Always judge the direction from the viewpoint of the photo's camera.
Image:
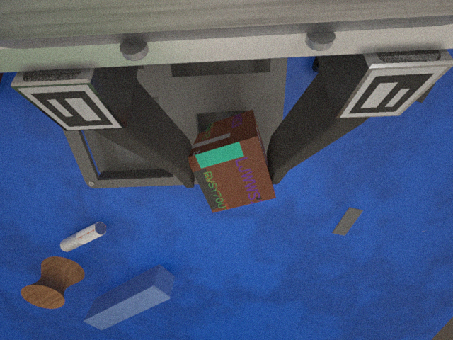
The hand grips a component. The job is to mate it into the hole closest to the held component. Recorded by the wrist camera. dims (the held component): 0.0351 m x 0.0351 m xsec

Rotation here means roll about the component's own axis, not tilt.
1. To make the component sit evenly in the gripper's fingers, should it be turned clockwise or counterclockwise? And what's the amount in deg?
clockwise, 17 deg
